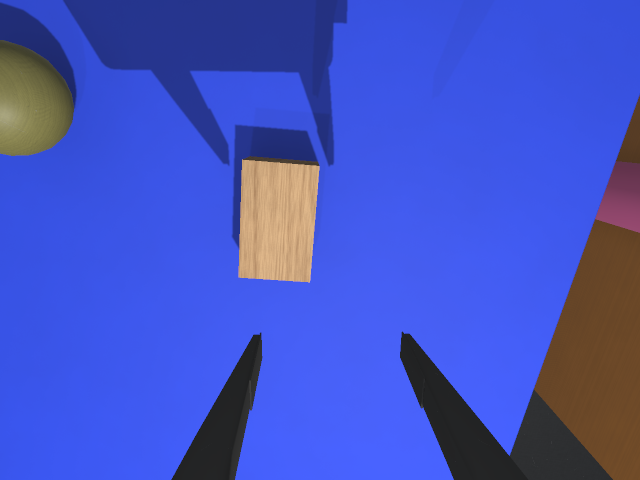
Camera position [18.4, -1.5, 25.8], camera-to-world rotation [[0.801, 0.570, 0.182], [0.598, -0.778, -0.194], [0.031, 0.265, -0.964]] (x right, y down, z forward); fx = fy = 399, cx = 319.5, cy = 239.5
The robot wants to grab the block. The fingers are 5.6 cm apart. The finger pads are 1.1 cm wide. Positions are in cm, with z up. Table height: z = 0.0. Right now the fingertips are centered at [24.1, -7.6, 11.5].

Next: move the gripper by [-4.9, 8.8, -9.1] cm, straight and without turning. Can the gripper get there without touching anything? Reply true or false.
true
